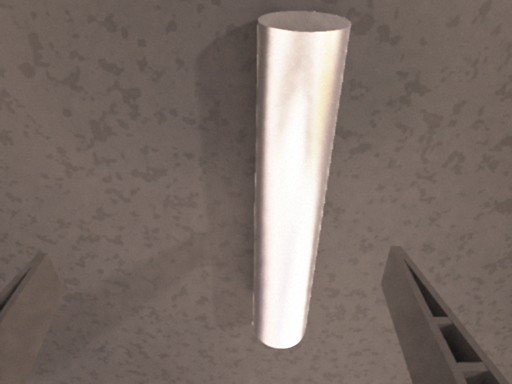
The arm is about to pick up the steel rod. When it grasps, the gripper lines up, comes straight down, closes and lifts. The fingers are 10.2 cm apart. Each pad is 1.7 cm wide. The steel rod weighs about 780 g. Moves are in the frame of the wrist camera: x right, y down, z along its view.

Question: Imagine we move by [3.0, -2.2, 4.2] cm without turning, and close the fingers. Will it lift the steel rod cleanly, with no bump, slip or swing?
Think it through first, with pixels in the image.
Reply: Open fingertips: [178, 200] and [422, 195]
Their height above the table: 1.4 cm
Way in: clear.
The fingers overlap it by 1.5 cm from their tips.
Width at the pads: 2.8 cm
Once gripped, the pads press on it head-on.
Weight: about 780 g
Center of mass: [288, 213], 0.7 cm horizontally from the middle of where it's gripped
The pads can hold that.
Answer: Yes
